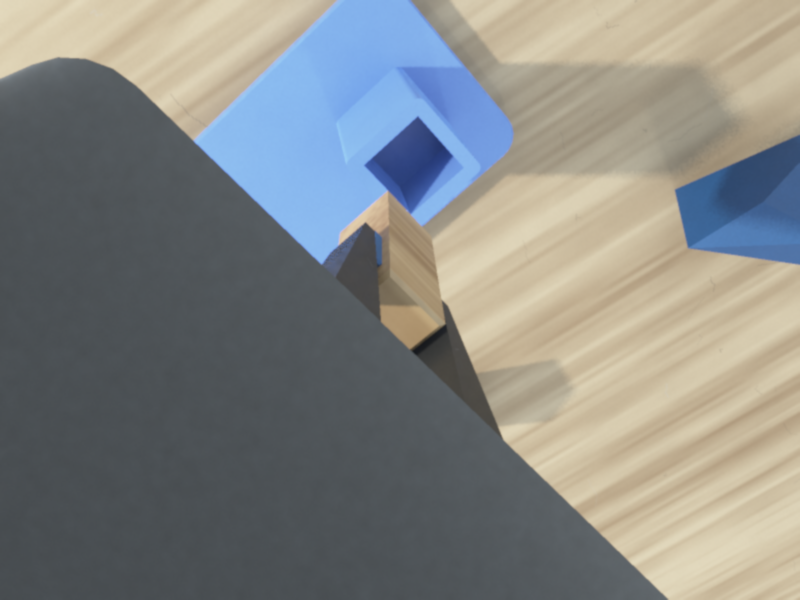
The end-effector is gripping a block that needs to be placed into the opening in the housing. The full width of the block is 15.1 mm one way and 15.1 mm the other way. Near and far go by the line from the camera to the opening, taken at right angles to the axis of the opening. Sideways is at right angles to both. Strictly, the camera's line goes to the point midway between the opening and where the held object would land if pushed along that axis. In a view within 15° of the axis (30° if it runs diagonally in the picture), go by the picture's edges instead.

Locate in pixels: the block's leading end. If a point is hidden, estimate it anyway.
(385, 233)

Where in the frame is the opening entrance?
(414, 166)

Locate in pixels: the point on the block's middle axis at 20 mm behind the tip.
(386, 266)

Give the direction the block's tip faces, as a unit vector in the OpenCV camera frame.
[-0.03, -0.43, 0.90]

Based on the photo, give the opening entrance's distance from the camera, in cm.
21.2 cm

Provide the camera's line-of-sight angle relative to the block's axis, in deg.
20.8

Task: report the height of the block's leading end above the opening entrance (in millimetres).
24.1

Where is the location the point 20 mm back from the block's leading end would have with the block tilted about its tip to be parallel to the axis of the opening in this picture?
(396, 267)

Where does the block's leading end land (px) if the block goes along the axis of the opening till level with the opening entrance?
(375, 199)

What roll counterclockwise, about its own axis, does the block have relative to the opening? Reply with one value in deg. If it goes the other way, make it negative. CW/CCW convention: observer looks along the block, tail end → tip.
0.6

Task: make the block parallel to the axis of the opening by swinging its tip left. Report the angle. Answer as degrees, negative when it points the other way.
5.4

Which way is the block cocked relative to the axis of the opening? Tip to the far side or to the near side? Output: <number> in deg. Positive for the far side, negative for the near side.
2.9

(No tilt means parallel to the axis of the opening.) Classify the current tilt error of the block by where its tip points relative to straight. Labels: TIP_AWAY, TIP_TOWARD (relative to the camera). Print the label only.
TIP_AWAY

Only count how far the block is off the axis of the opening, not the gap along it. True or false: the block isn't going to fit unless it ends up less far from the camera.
True

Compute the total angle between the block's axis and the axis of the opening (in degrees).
6.2
